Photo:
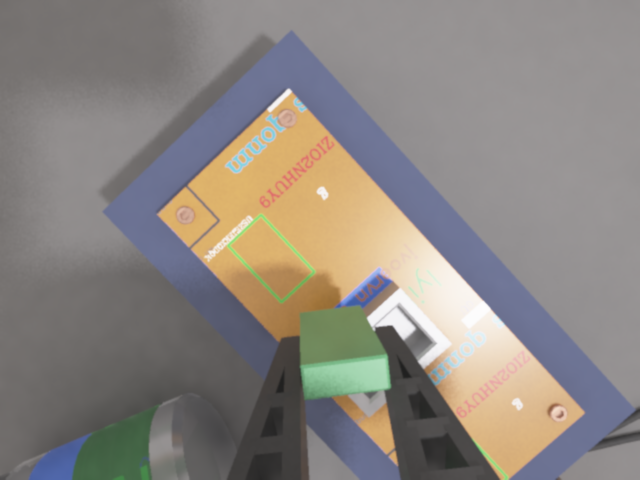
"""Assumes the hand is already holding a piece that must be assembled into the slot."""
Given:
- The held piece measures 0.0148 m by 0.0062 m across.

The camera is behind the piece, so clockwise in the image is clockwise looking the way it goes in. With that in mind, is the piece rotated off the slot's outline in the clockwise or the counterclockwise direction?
It's rotated off in the clockwise direction.

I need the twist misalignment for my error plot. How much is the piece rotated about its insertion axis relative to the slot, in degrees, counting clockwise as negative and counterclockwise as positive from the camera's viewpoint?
-36°

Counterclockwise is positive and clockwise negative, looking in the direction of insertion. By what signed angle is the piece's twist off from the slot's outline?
-36°

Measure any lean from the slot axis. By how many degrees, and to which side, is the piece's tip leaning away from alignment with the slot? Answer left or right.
2 degrees, left

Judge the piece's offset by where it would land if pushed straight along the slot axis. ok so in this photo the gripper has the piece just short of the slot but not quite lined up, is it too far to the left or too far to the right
too far to the left

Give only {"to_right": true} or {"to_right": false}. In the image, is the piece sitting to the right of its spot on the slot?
{"to_right": false}

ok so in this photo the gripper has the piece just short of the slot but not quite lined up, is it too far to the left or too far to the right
too far to the left

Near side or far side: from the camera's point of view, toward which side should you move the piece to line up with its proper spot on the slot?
Far side

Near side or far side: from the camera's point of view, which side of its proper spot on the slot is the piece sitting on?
Near side

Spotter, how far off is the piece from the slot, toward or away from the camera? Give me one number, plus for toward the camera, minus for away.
+11.5 mm
